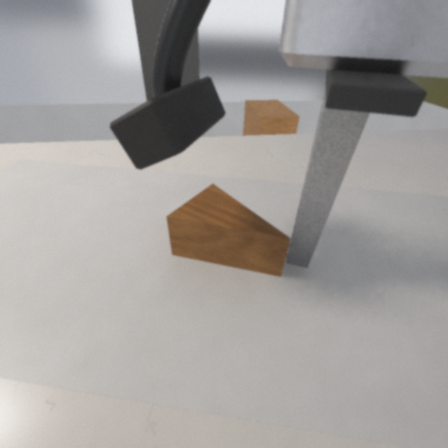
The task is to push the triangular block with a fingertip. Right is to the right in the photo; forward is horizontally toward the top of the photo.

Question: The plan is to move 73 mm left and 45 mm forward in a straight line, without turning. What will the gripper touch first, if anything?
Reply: The triangular block
